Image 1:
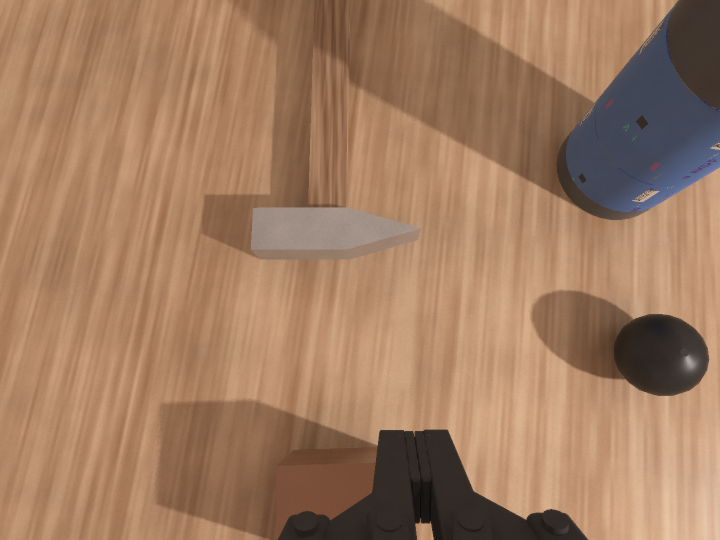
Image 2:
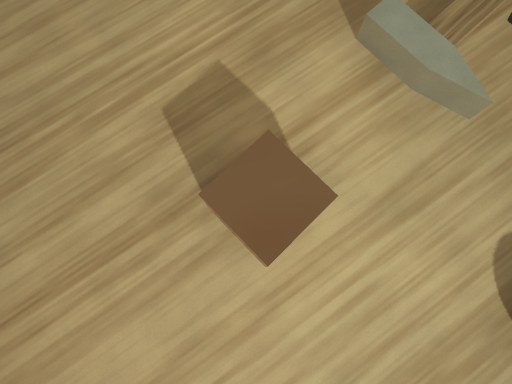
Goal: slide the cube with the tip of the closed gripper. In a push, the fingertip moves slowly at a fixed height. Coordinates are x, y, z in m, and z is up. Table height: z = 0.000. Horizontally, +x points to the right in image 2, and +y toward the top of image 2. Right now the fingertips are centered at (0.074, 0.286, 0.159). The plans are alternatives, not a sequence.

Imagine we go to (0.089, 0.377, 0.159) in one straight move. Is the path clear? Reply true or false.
true

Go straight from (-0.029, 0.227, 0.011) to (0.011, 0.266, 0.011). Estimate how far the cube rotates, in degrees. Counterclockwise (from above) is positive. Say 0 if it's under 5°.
0

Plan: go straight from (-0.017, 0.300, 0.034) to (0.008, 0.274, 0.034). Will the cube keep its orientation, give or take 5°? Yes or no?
No

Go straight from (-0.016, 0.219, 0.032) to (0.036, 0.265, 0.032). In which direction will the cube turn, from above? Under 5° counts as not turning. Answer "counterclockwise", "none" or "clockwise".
counterclockwise

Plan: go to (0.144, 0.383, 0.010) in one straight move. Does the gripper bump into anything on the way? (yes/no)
yes

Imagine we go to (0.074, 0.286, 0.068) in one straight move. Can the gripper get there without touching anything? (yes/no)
yes

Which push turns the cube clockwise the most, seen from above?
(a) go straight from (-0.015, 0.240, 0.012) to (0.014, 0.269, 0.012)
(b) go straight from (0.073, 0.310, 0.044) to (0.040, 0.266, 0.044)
(b)
